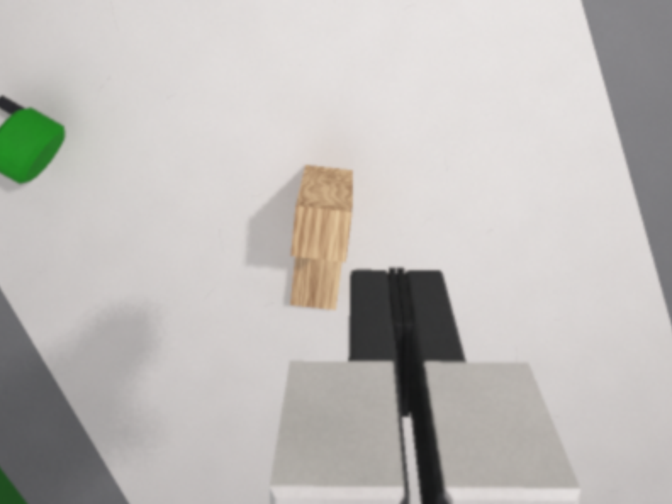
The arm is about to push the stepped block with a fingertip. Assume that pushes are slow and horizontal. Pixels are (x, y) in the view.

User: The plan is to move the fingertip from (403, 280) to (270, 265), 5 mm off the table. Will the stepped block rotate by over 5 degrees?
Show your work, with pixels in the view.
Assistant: In the view, it goes mostly left.
The center of mass is at (322, 224). Projected to the push's height, it's at (324, 210).
The push's line passes below the center of mass.
Pushing left, below the center of mass, turns it clockwise.
Answer: Yes.
